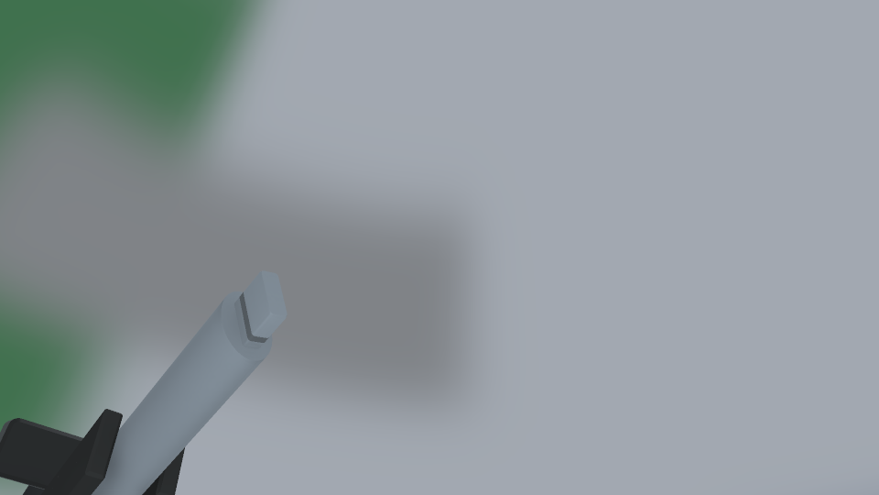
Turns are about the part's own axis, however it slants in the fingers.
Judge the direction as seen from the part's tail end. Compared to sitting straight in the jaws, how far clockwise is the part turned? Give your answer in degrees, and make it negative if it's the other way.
17.6
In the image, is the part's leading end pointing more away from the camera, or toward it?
toward
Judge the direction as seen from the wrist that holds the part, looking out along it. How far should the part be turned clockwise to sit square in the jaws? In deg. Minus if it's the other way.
-17.6
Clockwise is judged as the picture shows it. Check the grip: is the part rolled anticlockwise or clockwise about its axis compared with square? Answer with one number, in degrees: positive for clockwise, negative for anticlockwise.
-17.6
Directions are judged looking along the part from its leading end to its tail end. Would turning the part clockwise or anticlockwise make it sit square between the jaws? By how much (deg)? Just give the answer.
17.6° clockwise
